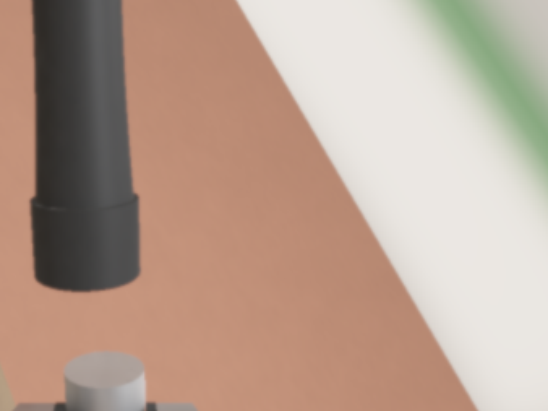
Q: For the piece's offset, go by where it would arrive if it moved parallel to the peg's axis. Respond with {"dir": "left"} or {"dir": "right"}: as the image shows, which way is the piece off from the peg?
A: {"dir": "left"}
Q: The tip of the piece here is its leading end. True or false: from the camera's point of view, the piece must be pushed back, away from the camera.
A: False
